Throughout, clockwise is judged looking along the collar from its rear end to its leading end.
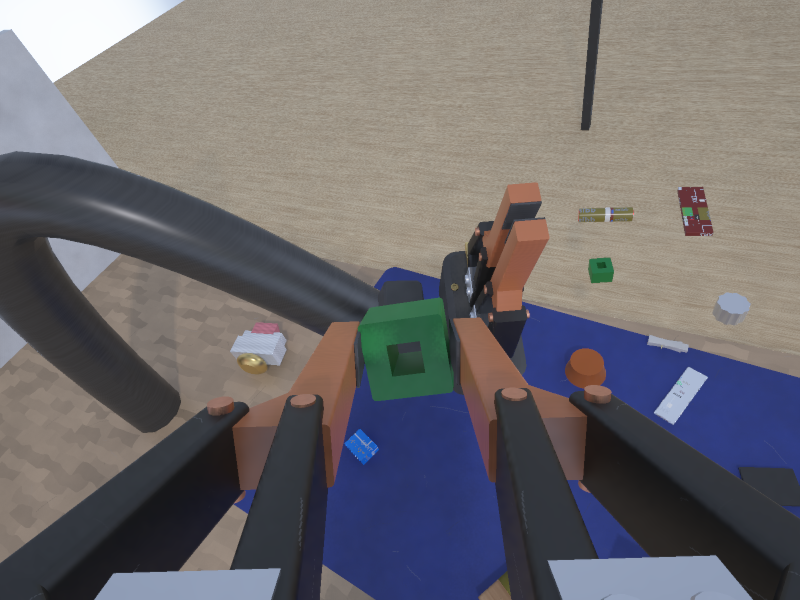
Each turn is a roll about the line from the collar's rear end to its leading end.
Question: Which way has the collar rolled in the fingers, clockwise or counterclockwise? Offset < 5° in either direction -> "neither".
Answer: counterclockwise

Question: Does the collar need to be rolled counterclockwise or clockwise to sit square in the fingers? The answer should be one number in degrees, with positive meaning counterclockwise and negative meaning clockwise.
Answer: -8
